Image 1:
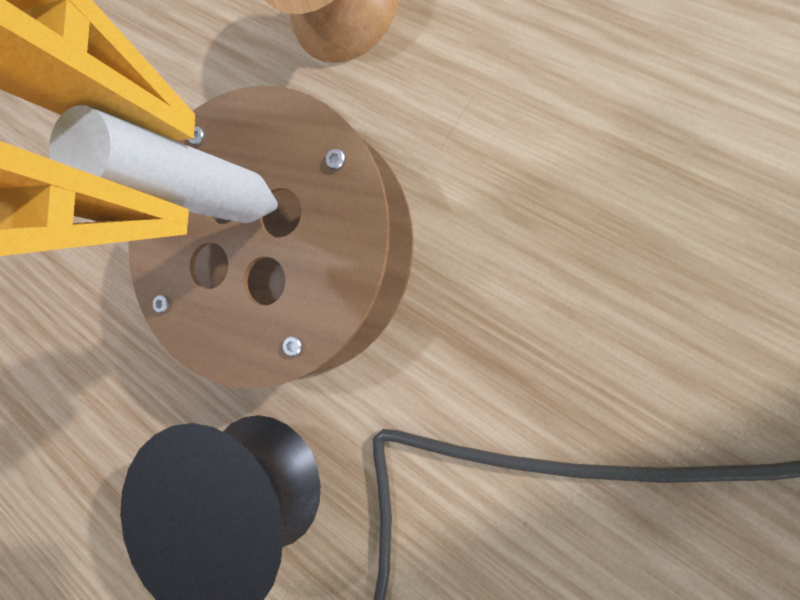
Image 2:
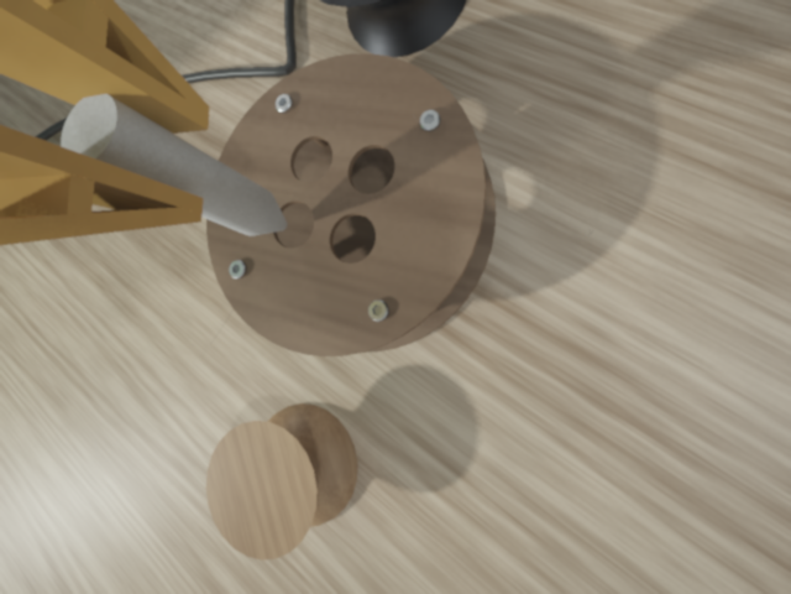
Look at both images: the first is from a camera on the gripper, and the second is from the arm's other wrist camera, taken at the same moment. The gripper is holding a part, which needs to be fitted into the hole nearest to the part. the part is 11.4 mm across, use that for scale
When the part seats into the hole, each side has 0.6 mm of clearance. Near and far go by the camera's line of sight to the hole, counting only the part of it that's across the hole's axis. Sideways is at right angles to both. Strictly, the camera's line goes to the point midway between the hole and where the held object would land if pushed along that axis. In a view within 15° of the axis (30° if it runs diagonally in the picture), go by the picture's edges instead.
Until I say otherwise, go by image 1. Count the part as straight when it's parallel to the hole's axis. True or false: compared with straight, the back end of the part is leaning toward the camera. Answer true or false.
true
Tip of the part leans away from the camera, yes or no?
Yes
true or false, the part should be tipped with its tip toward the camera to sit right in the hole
true
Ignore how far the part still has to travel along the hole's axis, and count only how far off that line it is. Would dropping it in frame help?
Yes
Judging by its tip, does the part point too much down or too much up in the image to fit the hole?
up
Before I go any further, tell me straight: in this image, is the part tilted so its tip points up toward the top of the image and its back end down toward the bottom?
Yes
